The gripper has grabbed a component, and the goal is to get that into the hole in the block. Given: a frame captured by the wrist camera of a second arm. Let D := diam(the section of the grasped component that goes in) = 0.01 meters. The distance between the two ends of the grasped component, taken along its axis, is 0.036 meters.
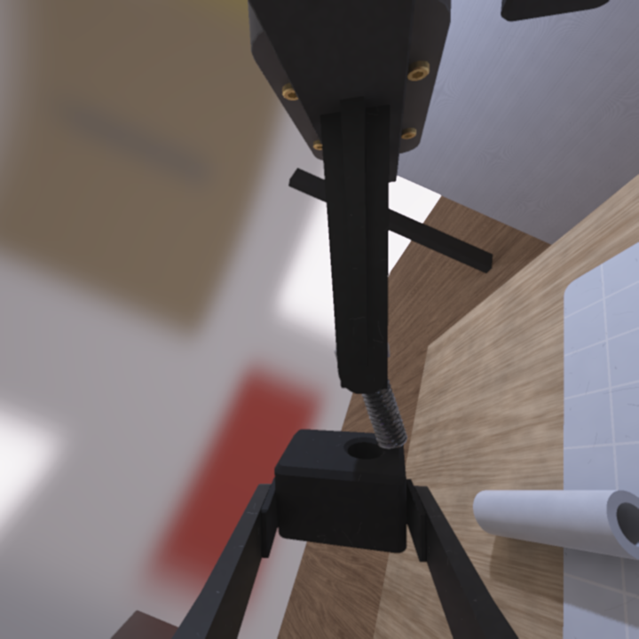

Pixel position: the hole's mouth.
(364, 447)
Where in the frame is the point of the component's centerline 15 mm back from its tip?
(379, 399)
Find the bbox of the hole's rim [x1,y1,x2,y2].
[347, 438, 382, 457]
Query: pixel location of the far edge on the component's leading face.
(391, 432)
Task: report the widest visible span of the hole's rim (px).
35 px
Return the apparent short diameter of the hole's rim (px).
18 px
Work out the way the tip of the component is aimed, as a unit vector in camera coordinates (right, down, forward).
[0.33, 0.93, 0.16]
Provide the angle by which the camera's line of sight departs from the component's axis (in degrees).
58.1 degrees
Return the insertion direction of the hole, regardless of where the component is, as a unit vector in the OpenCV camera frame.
[0.04, 0.99, 0.13]
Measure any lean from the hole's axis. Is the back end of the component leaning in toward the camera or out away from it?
toward
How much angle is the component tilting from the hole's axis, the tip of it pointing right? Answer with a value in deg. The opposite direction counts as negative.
+16.0
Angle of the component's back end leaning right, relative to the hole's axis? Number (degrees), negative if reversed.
-16.0
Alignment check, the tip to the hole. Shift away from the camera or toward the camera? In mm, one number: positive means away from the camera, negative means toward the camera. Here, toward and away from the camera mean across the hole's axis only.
-2.5
